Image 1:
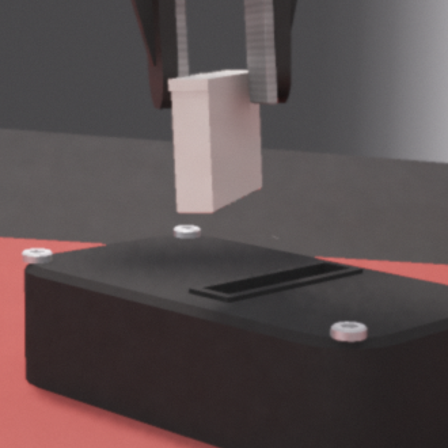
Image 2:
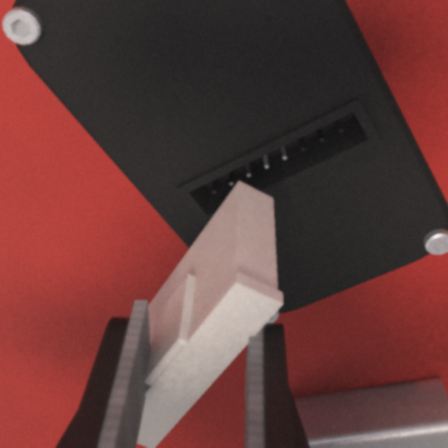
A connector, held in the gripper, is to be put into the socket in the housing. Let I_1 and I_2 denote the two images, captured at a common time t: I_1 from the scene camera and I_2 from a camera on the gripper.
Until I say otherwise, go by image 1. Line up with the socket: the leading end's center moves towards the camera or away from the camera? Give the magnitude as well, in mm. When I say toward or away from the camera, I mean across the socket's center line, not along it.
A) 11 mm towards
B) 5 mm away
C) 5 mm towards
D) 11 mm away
D

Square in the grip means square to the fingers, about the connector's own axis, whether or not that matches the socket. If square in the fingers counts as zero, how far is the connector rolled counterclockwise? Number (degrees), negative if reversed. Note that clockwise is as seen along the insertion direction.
-29

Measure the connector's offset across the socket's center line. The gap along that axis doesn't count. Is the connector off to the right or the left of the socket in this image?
The left

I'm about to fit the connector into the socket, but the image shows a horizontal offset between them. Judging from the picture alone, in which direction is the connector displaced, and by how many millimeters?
Left, 12 mm.

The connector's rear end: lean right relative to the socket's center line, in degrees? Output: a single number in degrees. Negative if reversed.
-3

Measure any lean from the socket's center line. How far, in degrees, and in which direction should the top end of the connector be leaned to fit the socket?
3° to the right

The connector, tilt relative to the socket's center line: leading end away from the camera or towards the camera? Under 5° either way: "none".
none

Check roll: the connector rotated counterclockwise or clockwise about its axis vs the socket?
Counterclockwise
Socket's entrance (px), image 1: (279, 277)
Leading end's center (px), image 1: (222, 200)
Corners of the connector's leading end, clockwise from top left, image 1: (177, 213), (230, 188), (262, 188), (213, 213)
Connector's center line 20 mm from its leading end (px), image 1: (218, 96)
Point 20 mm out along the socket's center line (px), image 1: (282, 180)
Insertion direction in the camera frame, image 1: [-0.04, 0.98, 0.20]
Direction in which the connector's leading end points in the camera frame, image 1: [0.02, 0.98, 0.17]
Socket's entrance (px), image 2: (276, 166)
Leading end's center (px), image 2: (203, 258)
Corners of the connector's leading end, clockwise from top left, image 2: (239, 179), (273, 197), (173, 325), (142, 312)
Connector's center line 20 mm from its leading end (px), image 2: (192, 351)
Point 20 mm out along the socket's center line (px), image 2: (285, 236)
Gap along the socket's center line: 18 mm
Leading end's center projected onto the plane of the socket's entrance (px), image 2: (205, 197)
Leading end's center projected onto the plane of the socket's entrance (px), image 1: (220, 288)

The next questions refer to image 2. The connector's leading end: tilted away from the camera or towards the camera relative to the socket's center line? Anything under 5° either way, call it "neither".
neither

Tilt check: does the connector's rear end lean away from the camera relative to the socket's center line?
No
